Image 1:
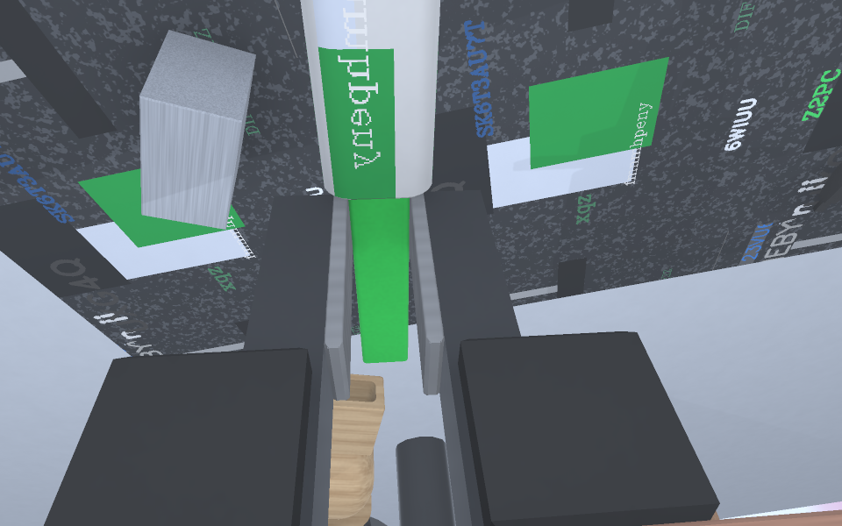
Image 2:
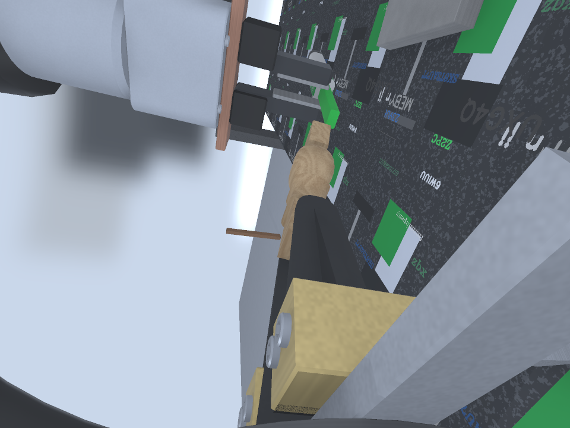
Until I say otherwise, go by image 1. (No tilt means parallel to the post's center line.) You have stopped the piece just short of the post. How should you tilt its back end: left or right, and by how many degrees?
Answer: Right, 12.9°
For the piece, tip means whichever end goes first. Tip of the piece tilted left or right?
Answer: Right
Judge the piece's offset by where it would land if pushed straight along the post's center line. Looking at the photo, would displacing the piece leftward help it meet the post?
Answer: No
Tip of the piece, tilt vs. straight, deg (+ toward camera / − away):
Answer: -6.7°
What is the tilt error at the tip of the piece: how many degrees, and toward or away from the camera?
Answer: 6.7° away from the camera
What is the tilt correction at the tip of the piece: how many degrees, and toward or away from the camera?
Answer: 6.7° toward the camera
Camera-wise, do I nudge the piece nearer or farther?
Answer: farther
